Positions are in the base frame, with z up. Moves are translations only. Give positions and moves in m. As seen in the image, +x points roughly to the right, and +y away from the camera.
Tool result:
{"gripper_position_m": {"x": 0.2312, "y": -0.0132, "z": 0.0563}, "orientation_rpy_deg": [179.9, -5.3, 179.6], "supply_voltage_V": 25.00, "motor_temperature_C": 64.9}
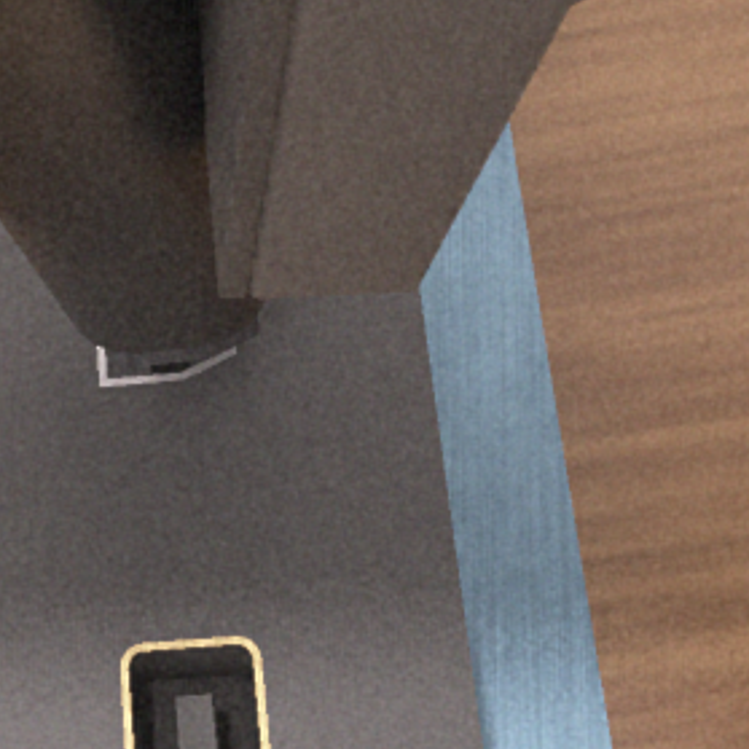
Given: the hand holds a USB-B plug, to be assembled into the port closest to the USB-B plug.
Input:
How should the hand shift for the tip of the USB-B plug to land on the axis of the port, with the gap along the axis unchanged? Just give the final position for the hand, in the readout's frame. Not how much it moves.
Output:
{"x": 0.2289, "y": -0.0130, "z": 0.0563}

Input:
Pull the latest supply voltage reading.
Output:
25.00 V

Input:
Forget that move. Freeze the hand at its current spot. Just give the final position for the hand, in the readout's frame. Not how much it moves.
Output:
{"x": 0.2312, "y": -0.0132, "z": 0.0563}
